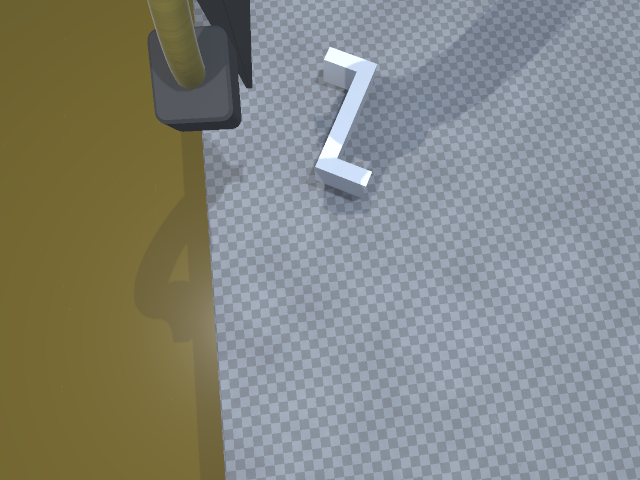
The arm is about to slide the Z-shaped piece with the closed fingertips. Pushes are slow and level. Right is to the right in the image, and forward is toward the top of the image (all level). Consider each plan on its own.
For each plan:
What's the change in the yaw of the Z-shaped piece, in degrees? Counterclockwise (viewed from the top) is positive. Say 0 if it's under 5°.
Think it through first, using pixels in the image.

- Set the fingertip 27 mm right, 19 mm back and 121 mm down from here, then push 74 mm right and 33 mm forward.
Center of mass: (345, 122)
Path: (296, 173) to (368, 143)
Looking along the push, its line passes 25 mm right of the center of mass.
Pushing on the right turns it counterclockwise.
Answer: 34

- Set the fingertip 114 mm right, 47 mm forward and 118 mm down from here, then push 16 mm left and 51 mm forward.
Center of mass: (345, 122)
Path: (380, 113) to (363, 69)
Looking along the push, its line passes 40 mm right of the center of mass.
Pushing on the right turns it counterclockwise.
Answer: 10

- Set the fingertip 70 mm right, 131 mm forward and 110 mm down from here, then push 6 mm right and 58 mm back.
Center of mass: (345, 122)
Path: (337, 37) to (343, 85)
Looking along the push, its line passes 3 mm left of the center of mass.
That leaves almost no lever to turn it.
Answer: 0

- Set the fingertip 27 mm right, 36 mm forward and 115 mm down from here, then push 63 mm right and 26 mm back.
Center of mass: (345, 122)
Path: (296, 121) to (358, 144)
Looking along the push, its line passes 15 mm right of the center of mass.
Pushing on the right turns it counterclockwise.
Answer: 24

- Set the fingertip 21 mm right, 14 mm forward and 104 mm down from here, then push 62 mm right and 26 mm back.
Center of mass: (345, 122)
Path: (289, 135) to (353, 159)
Looking along the push, its line passes 37 mm right of the center of mass.
Pushing on the right turns it counterclockwise.
Answer: 22
